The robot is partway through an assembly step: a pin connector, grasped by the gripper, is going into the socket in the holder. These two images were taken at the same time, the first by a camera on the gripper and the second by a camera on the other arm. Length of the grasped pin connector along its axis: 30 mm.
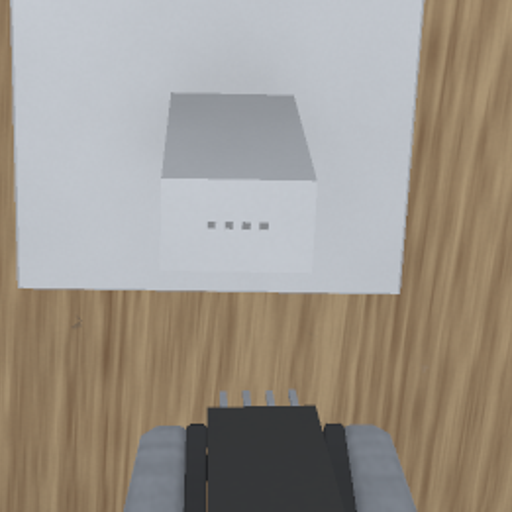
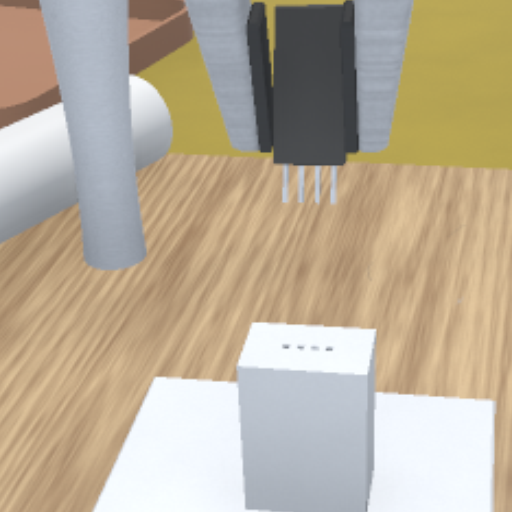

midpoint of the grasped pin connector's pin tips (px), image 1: (257, 393)
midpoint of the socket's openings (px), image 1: (237, 226)
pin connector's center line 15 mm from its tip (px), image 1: (268, 472)
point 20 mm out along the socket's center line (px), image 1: (243, 315)
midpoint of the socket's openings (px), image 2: (307, 347)
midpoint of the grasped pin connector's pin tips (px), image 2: (309, 202)
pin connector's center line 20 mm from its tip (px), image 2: (311, 73)
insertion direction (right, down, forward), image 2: [0.06, 0.84, 0.54]
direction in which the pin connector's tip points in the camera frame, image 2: [0.01, 0.95, 0.30]
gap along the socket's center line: 29.3 mm
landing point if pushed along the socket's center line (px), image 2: (312, 356)
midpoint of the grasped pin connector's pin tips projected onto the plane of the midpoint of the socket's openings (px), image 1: (245, 244)

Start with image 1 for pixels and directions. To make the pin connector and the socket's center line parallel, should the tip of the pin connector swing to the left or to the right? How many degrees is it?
1° right

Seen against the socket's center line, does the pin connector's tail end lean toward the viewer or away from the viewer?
toward

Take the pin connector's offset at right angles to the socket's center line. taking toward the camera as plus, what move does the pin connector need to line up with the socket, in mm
+3.0 mm

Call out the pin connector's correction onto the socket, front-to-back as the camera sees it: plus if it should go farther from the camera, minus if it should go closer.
-3.0 mm

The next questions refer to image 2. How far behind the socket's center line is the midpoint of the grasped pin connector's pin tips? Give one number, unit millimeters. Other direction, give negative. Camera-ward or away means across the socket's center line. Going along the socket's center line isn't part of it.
-3.1

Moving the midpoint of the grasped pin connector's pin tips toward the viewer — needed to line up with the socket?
no

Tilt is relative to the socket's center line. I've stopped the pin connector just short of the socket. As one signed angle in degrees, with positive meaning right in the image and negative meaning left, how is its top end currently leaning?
2°

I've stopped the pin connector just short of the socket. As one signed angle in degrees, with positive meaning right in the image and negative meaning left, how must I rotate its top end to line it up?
-2°
